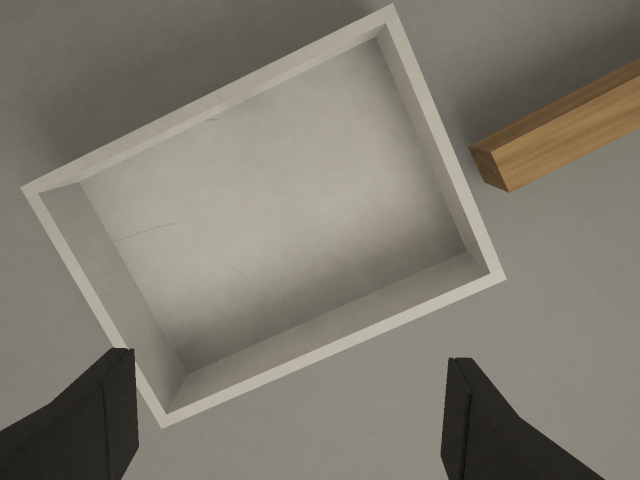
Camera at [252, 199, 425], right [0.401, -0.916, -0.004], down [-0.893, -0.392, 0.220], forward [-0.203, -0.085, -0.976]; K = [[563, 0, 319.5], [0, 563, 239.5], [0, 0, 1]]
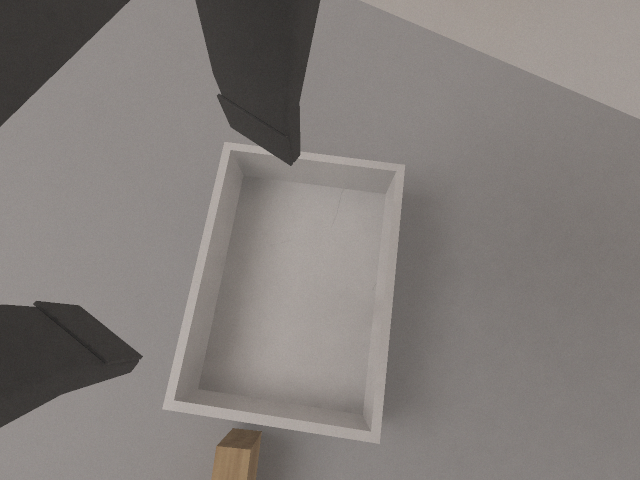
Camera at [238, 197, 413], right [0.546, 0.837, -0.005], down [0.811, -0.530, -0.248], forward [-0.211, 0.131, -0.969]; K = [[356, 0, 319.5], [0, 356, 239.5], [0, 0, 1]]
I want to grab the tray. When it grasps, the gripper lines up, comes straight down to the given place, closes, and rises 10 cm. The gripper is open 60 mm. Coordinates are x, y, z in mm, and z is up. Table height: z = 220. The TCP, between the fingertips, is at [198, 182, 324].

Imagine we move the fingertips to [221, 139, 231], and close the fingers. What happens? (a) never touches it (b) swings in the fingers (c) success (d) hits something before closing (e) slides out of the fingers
c

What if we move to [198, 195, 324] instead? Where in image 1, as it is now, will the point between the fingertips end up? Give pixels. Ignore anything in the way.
[231, 379]
